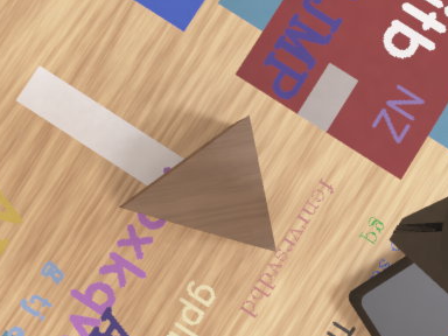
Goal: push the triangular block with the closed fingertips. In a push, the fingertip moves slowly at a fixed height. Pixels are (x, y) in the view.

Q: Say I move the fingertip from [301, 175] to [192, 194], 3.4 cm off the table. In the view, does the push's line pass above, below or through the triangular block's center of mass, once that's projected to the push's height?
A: Through it

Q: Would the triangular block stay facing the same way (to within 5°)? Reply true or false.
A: true
